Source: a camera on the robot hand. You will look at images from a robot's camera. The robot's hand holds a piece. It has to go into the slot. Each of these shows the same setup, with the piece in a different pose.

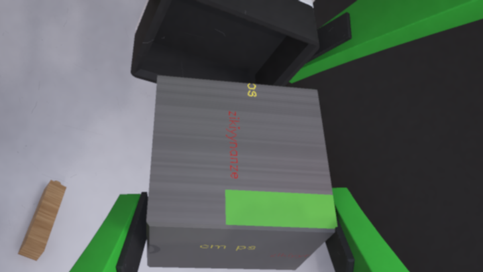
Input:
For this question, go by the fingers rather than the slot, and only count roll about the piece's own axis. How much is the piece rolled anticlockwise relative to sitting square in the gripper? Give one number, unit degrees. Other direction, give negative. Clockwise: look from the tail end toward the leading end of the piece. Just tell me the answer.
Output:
-10
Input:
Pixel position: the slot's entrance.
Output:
(222, 60)
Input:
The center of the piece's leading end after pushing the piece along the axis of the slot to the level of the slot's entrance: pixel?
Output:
(228, 62)

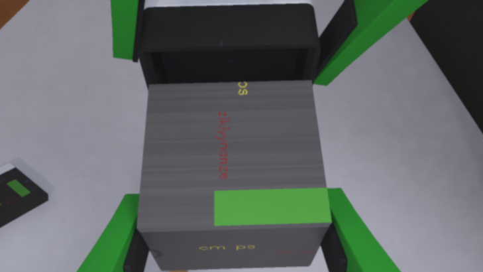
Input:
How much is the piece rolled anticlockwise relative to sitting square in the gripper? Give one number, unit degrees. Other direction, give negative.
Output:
0
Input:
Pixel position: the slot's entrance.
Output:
(230, 92)
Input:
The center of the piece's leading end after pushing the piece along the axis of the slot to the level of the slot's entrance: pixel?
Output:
(230, 92)

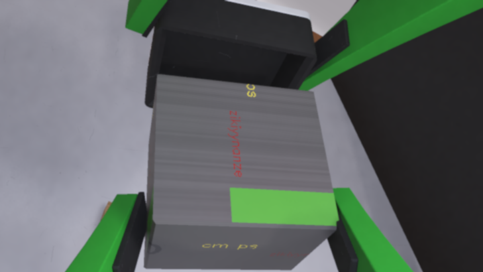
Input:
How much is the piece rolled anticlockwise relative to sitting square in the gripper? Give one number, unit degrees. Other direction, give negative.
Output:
-14
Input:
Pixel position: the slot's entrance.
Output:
(225, 83)
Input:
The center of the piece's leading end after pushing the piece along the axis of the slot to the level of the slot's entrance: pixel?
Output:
(224, 69)

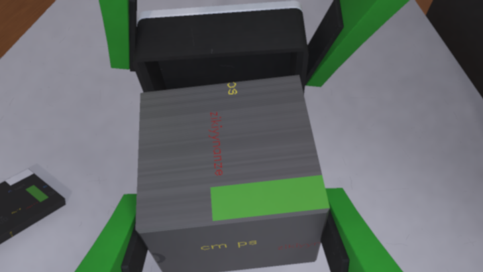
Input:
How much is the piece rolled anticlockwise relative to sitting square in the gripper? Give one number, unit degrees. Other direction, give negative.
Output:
3
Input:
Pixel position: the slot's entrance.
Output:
(225, 97)
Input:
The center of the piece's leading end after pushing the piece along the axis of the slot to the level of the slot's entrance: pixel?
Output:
(224, 92)

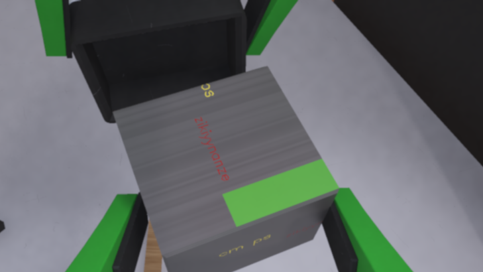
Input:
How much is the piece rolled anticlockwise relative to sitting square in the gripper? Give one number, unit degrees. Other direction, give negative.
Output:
-2
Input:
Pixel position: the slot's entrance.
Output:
(169, 74)
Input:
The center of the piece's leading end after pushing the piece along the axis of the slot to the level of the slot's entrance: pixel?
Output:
(183, 71)

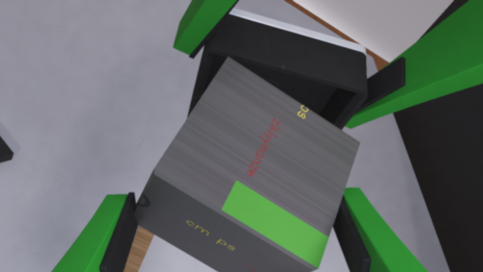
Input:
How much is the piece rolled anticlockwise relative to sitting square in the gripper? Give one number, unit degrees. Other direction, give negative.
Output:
-24
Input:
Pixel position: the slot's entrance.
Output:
(269, 111)
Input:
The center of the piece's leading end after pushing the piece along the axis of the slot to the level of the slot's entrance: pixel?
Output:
(273, 103)

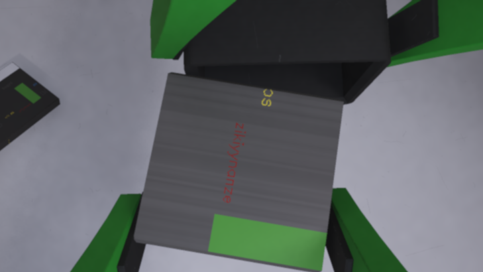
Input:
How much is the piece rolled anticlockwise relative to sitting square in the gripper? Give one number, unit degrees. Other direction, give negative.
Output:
0
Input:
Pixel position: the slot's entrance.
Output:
(280, 87)
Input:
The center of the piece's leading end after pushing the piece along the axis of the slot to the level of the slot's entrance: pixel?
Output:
(252, 88)

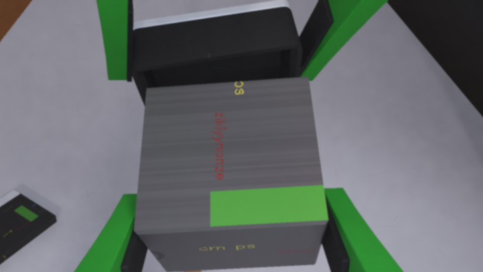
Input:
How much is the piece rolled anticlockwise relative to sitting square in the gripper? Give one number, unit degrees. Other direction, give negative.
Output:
4
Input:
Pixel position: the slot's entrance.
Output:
(222, 98)
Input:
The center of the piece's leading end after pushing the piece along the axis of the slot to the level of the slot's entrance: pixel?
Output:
(226, 84)
